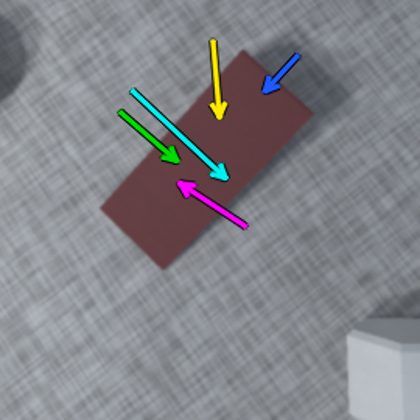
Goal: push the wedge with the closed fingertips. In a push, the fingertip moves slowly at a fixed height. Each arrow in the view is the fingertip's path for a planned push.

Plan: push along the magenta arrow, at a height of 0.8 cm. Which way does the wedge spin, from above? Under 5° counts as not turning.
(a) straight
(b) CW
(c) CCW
b

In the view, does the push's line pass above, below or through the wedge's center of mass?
Below it

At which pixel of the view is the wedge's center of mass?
(221, 141)

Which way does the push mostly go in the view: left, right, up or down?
left
